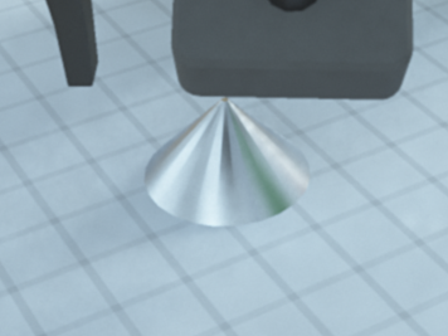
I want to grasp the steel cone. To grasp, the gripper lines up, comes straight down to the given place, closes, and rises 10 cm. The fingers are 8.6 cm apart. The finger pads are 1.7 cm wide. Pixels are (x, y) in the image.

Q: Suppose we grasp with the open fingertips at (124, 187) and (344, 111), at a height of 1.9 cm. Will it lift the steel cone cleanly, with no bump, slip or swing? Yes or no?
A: No
